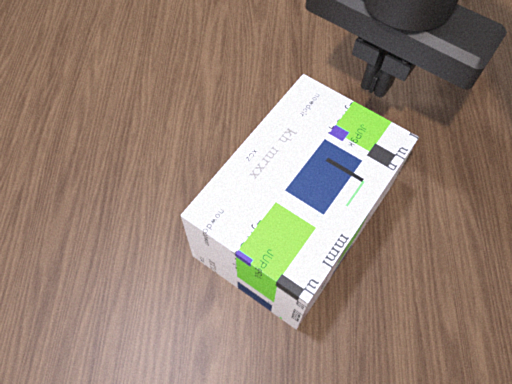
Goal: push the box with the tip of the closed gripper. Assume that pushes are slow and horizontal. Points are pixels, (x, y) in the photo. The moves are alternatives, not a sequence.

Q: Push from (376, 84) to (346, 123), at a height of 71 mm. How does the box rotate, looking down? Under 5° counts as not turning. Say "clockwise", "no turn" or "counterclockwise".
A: no turn

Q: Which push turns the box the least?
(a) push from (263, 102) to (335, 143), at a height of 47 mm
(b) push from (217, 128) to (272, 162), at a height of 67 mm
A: (b)

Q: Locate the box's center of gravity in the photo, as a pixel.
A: (299, 199)
